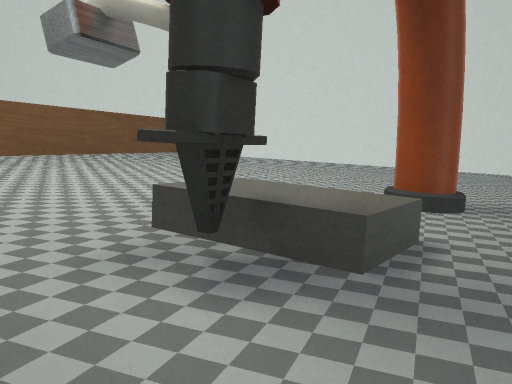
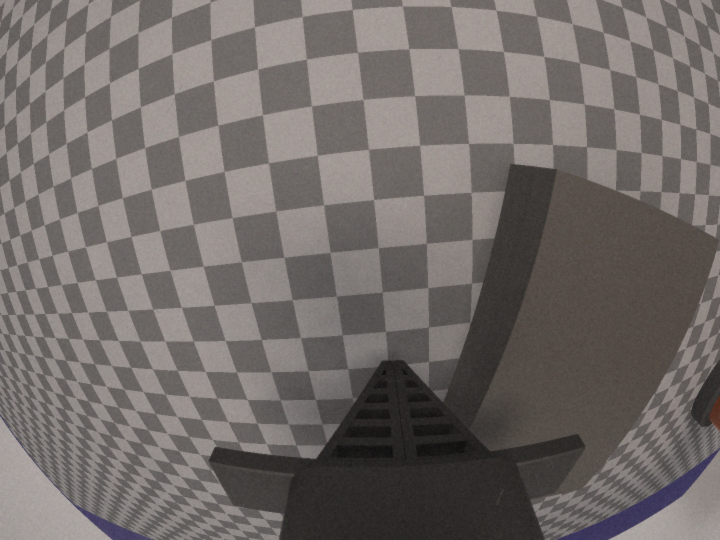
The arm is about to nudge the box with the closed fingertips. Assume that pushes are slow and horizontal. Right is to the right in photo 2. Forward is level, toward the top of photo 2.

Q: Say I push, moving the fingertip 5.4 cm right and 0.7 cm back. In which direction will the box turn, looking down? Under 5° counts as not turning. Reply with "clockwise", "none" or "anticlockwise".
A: none

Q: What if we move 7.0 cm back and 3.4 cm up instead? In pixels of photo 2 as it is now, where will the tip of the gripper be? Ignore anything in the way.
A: [386, 527]
